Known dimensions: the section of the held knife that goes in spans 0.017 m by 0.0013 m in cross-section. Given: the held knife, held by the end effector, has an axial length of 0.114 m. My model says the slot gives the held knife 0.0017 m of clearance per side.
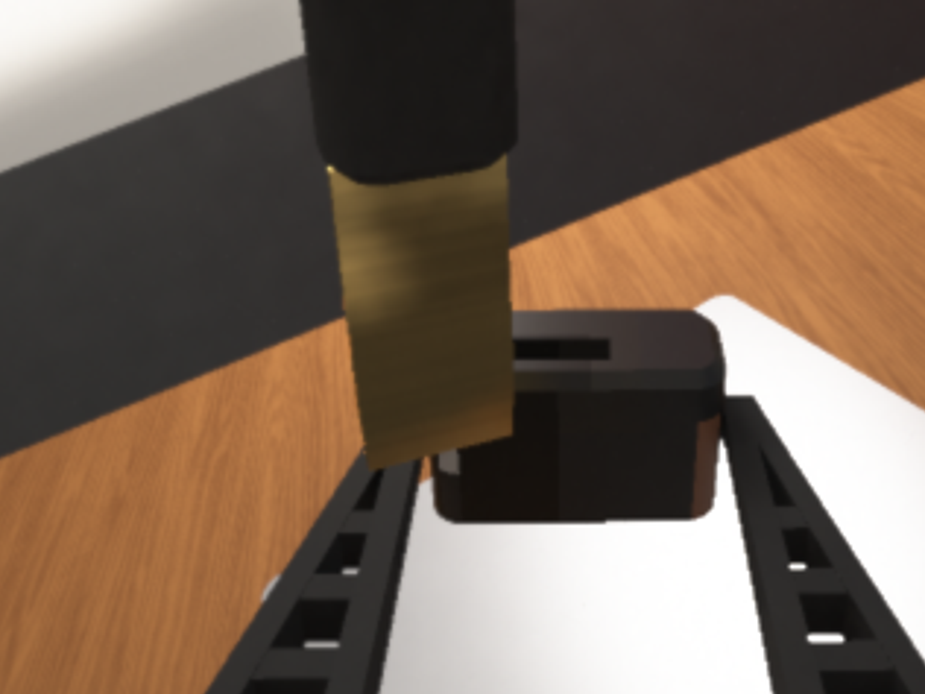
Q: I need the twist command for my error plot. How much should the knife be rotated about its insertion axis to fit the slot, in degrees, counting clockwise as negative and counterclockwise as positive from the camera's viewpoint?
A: -21°
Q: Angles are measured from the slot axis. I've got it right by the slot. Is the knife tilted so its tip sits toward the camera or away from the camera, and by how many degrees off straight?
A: Tip toward the camera, 2°
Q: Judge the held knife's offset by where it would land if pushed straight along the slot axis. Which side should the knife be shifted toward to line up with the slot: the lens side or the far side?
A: the far side
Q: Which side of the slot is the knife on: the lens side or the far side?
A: the lens side
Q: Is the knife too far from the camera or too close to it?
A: Too close to the camera, by 20 mm.
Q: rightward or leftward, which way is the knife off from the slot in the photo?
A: leftward
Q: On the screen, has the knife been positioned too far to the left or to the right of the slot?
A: It has been positioned too far to the left.
